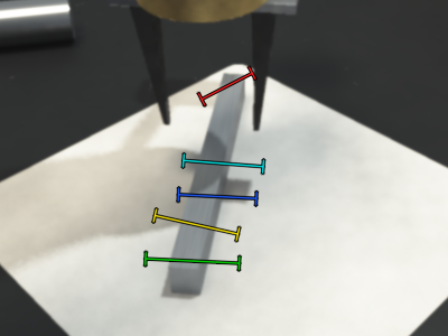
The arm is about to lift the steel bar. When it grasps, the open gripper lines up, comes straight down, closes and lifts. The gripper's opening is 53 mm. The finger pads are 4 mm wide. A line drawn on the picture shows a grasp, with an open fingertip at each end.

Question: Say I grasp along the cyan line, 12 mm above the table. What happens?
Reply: It's held firmly, and lifts cleanly.
